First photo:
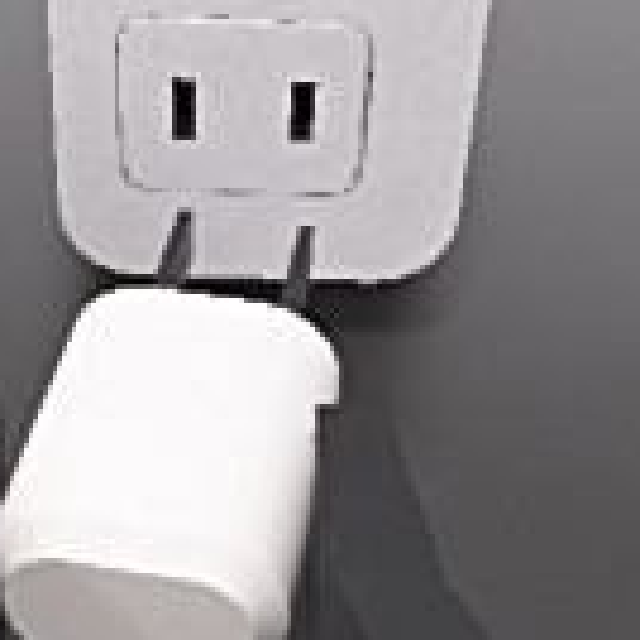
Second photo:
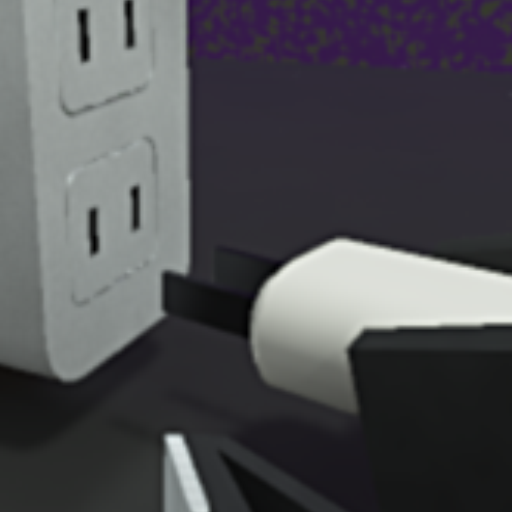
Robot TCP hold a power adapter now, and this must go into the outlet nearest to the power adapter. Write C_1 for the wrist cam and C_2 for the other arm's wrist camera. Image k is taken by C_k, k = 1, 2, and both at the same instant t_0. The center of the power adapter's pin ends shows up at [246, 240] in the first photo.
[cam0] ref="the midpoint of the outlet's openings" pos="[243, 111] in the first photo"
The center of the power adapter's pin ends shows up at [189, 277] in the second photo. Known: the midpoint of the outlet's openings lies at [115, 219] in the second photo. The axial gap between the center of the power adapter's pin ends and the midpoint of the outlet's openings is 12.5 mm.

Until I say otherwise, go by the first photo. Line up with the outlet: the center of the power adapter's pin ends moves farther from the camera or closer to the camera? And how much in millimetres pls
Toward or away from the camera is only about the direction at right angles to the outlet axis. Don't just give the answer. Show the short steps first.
The first photo: tip at [246, 240], outlet at [243, 111]
The second photo: tip at [189, 277], outlet at [115, 219]
Let g be the gap along the axis, d the offset away from the first photo's camera, and s the offset to the right in the first photo
s ≈ 0.2 mm
In the first photo it looks 13.2 mm out along the axis: 0.52 g + 0.85 d = 13.2
In the second photo it looks 12.4 mm out along the axis: 0.87 g + 0.2 d + 0.46 s = 12.4
Solving: g = 12.3 mm, d = 8.0 mm
Answer: Closer, 8.0 mm
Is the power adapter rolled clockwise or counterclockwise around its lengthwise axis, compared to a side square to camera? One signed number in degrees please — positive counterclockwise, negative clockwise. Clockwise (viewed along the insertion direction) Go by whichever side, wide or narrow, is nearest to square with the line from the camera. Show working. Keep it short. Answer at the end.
Across its tip, its midline runs from [180, 230] to [313, 249]
Square to the camera, that would run from [181, 219] to [310, 261]
So it's rolled about 12° counterclockwise
Answer: 12
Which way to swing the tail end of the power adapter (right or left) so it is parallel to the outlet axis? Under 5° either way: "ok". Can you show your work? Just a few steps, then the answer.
Tip at [246, 240]
50 mm back along its center line: [135, 596]
If it were straight, that would be at [250, 603]
The difference has a component of 115.3 px left
At about 12.14 px/mm, that's 115.3 / 12.14 = 9.5 mm
Its tail end leans asin(9.5 / 50) = 11° that way, so its tip points right
Answer: Right
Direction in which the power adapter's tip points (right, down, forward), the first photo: [0.16, -0.68, 0.72]
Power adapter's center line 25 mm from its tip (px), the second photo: [336, 319]
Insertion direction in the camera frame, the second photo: [-0.82, -0.14, 0.55]
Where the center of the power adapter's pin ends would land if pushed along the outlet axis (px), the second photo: [118, 265]
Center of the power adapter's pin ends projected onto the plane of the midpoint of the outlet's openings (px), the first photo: [245, 172]
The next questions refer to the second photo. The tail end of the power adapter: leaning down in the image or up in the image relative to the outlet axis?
Down
